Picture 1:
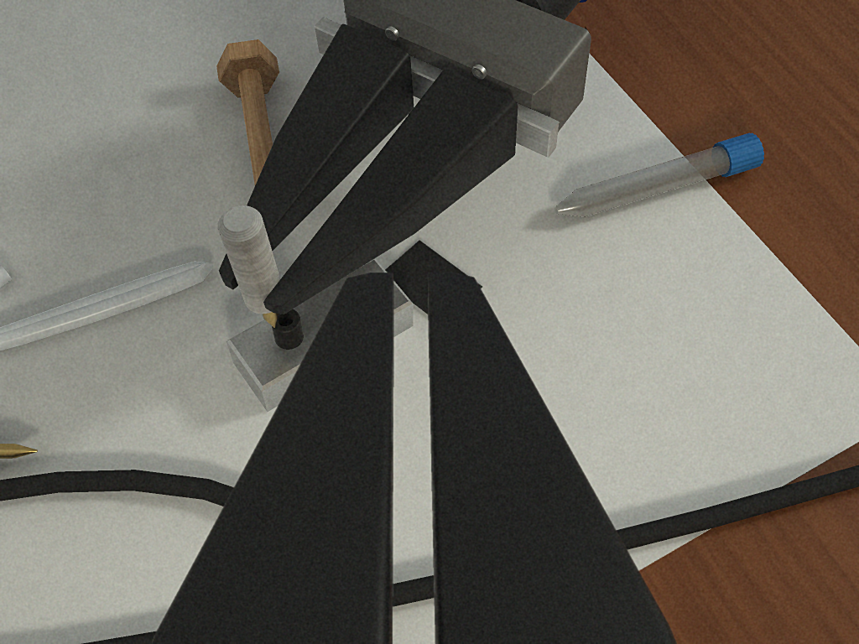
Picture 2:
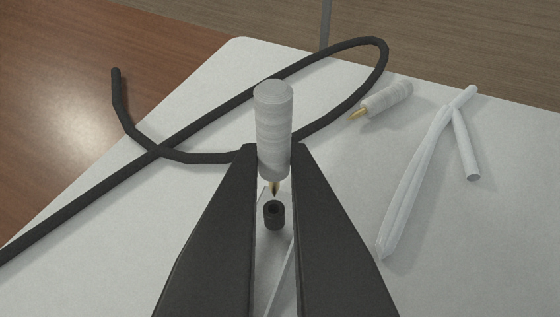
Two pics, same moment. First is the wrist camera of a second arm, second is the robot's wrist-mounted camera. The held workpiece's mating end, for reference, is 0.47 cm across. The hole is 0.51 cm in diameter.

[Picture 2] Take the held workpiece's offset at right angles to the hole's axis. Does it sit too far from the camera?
Yes.
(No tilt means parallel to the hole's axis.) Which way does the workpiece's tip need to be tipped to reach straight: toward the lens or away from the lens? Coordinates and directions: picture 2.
Away from the lens, by 2°.
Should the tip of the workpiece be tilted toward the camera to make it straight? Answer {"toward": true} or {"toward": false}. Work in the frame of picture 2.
{"toward": false}
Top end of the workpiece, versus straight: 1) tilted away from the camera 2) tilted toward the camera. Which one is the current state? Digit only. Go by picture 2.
1
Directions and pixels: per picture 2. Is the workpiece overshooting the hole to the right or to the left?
right
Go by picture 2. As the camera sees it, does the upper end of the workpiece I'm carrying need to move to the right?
No
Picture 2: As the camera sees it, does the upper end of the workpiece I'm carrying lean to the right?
Yes
